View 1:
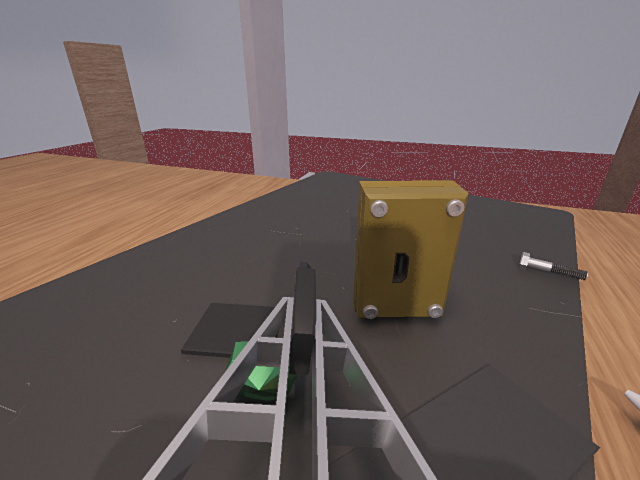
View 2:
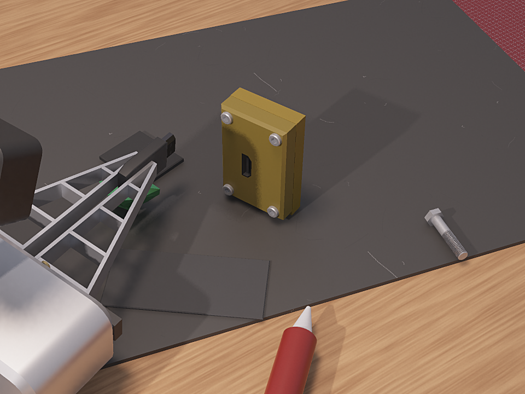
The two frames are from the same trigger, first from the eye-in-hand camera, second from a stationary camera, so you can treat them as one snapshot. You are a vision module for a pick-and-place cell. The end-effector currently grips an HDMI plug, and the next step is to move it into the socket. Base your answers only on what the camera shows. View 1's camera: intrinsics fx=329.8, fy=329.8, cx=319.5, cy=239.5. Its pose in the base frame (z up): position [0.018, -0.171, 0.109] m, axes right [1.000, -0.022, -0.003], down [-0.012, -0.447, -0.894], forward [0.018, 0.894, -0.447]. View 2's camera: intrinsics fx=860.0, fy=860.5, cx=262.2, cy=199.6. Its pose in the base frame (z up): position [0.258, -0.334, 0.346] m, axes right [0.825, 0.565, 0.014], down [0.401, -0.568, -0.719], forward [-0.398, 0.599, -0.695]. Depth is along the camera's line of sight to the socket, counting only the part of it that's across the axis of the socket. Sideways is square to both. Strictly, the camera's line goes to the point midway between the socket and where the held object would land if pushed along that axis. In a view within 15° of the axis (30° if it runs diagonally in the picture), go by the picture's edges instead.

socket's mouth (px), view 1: (401, 268)
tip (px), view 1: (304, 276)
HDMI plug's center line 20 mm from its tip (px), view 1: (303, 307)
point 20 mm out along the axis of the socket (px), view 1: (413, 294)
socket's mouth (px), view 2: (246, 166)
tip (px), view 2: (172, 142)
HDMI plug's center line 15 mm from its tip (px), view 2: (155, 157)
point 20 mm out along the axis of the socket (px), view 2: (225, 186)
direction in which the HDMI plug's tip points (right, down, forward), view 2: [0.57, -0.57, 0.60]
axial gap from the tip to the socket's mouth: 11.0 mm
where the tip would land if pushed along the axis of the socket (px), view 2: (184, 132)
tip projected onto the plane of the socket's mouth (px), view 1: (304, 262)
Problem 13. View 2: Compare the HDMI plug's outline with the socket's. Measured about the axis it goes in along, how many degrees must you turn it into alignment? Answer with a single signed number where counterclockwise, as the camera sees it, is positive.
+7 degrees
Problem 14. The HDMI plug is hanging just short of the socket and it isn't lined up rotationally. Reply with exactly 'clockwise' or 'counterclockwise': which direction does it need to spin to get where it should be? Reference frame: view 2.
counterclockwise
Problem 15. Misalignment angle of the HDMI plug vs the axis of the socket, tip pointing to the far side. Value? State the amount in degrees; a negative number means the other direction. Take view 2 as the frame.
0
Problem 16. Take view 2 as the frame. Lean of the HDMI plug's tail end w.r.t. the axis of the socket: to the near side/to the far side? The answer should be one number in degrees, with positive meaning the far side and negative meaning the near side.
0
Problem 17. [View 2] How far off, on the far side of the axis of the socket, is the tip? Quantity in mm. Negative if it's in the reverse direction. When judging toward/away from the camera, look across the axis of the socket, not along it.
22.1
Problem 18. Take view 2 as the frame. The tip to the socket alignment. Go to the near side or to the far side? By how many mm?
22.1 mm to the near side
